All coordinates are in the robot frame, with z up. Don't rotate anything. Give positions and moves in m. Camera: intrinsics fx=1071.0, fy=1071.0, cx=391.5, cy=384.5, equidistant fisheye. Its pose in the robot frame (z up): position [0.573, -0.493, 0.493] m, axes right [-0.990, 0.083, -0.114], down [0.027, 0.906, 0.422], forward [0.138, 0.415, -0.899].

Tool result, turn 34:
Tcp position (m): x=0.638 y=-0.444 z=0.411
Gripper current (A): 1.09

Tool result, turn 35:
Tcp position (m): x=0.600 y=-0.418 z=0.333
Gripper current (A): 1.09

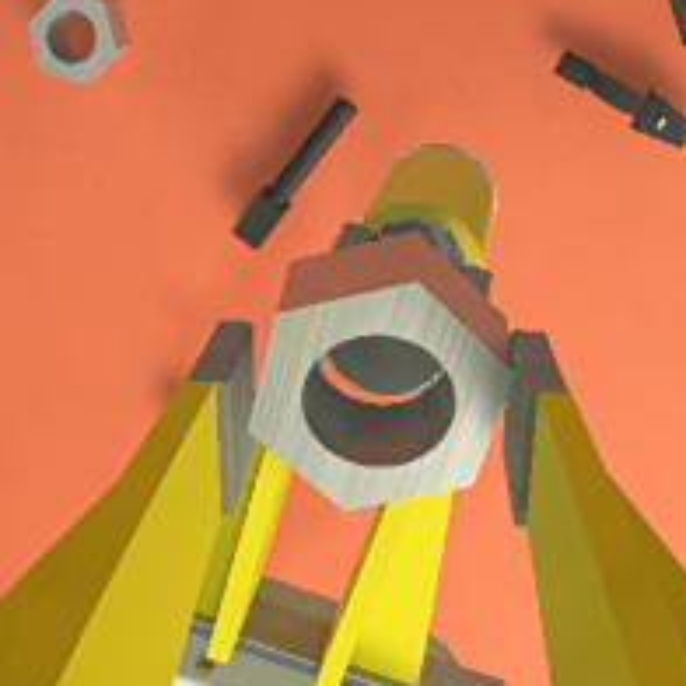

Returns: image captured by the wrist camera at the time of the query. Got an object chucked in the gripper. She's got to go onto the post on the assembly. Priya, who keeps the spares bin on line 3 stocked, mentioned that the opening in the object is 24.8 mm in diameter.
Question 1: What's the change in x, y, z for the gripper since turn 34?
x=-0.038 y=0.026 z=-0.078

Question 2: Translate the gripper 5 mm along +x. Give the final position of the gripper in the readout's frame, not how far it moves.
x=0.605 y=-0.418 z=0.333

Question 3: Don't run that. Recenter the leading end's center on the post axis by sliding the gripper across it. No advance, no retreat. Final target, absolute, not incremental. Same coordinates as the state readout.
x=0.600 y=-0.416 z=0.333
